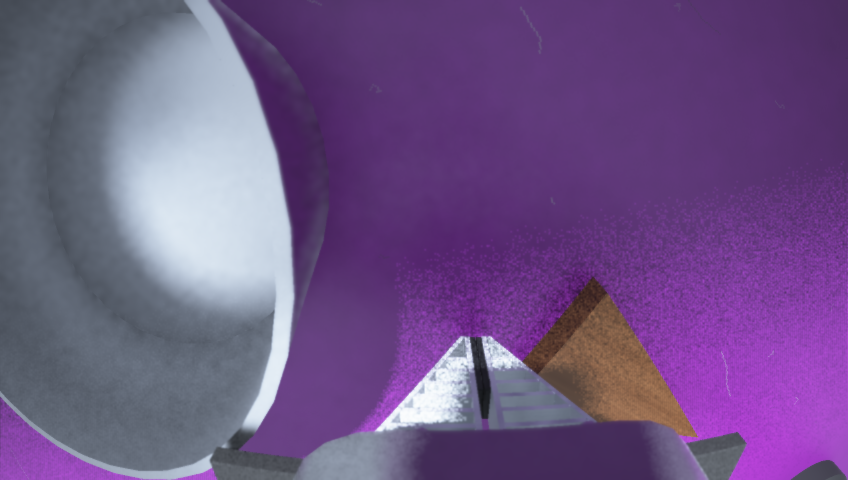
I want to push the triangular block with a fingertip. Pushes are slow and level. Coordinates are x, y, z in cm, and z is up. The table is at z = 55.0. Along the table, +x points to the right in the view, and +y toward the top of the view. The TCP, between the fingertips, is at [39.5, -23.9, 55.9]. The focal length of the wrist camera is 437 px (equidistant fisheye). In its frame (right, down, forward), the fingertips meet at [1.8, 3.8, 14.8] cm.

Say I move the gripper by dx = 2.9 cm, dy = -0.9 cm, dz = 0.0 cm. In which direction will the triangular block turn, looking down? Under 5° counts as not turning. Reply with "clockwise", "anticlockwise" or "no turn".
no turn

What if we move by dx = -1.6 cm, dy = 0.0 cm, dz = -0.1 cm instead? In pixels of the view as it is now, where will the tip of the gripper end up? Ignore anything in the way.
[429, 348]
